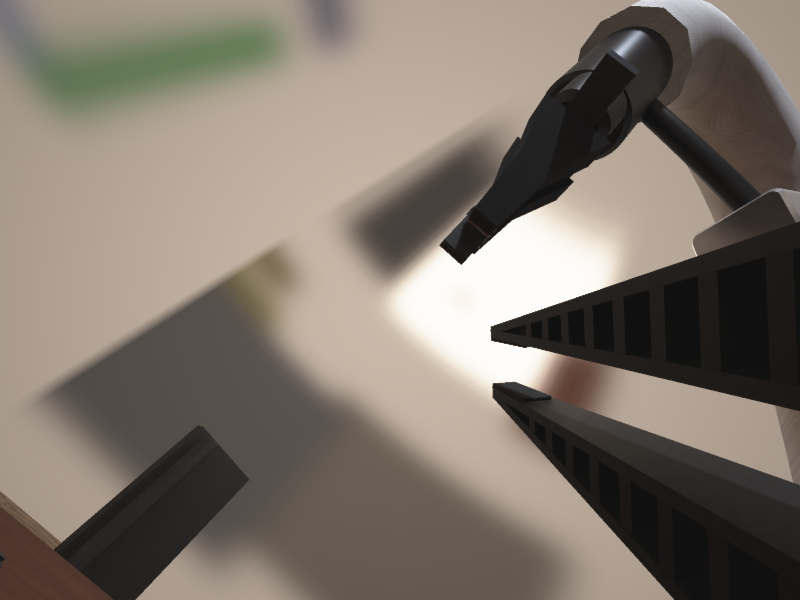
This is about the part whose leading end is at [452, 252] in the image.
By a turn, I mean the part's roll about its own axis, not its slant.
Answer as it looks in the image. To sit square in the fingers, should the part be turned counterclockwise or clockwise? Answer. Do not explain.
Counterclockwise
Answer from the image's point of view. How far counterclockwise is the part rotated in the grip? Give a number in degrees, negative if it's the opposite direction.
-5
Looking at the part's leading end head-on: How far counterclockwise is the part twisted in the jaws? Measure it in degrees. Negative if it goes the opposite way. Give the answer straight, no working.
-5
